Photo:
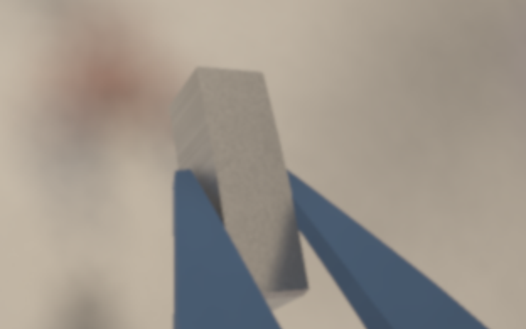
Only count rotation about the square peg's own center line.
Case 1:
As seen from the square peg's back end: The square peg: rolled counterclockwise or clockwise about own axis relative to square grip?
Clockwise

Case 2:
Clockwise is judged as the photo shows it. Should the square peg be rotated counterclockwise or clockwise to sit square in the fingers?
Counterclockwise
